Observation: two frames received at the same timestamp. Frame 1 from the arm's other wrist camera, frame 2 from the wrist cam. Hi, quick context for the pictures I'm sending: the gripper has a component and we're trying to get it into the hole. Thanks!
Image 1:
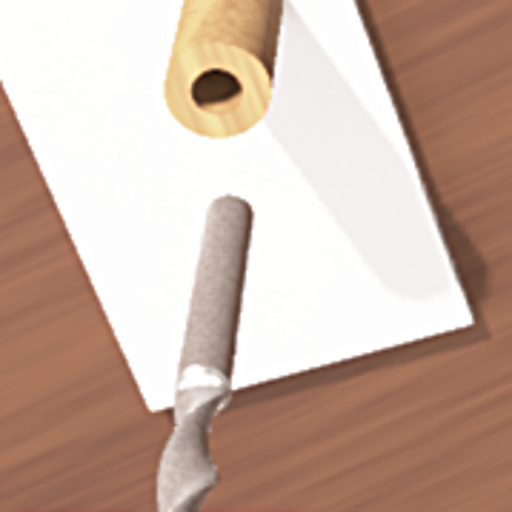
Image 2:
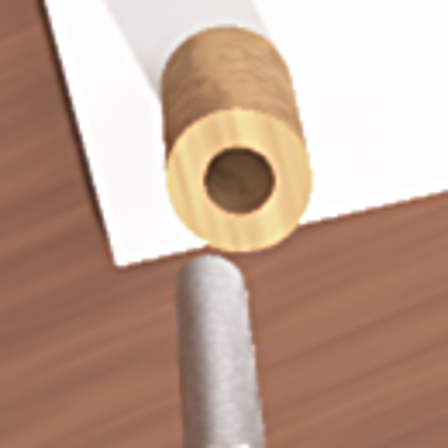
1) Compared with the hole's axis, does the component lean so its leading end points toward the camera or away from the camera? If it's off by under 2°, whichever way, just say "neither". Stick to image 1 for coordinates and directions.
neither

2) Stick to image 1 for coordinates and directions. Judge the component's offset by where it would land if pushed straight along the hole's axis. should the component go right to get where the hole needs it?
no

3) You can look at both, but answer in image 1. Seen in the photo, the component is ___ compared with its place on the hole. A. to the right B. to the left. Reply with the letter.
A
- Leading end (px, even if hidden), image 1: (230, 213)
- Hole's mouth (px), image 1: (216, 91)
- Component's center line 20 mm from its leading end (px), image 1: (210, 337)
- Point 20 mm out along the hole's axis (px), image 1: (198, 192)
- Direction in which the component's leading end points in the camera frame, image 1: [-0.01, -0.40, 0.91]
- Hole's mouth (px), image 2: (239, 180)
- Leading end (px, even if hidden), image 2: (209, 287)
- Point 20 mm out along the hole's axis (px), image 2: (254, 286)
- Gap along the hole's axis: 22.5 mm
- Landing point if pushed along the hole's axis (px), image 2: (197, 168)
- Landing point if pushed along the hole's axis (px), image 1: (248, 98)
